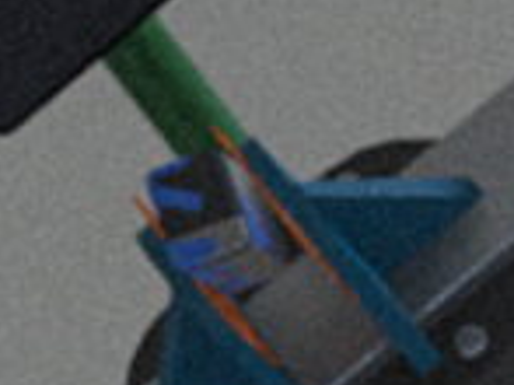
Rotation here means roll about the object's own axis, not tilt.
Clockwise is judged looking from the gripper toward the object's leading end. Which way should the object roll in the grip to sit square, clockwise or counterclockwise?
clockwise
